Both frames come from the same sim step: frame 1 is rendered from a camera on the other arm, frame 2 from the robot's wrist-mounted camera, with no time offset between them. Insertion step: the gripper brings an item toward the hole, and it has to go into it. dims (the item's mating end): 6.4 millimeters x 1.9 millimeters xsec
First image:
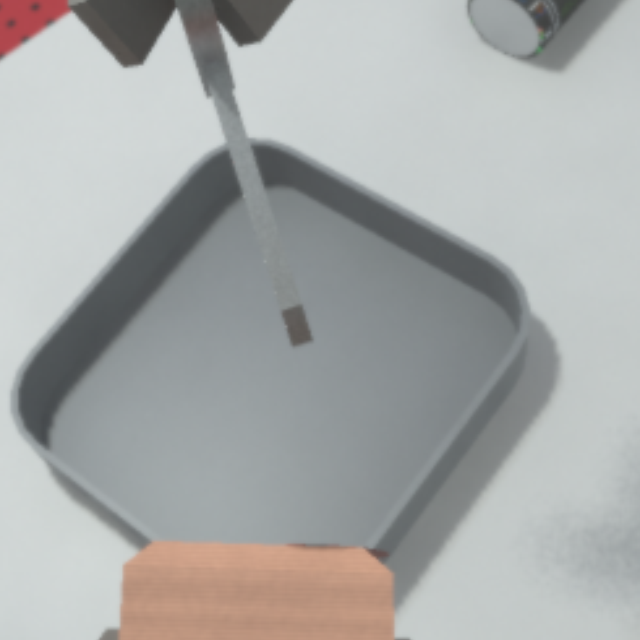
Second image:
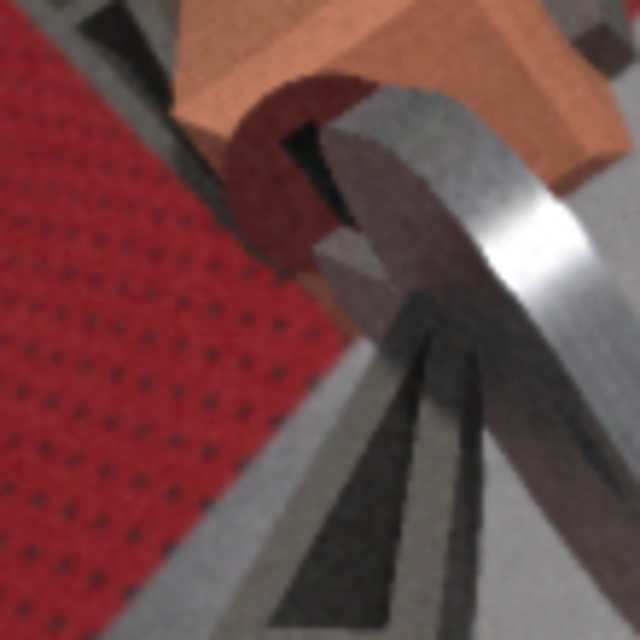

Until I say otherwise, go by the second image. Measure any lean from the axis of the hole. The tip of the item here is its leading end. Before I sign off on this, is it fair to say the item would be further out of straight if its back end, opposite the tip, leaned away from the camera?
No

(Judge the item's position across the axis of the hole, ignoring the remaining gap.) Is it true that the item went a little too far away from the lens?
No

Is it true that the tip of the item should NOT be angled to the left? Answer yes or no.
yes

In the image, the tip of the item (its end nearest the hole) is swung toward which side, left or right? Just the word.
left

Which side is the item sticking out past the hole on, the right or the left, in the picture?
right

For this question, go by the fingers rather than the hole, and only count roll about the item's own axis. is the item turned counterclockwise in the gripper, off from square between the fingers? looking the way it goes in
yes
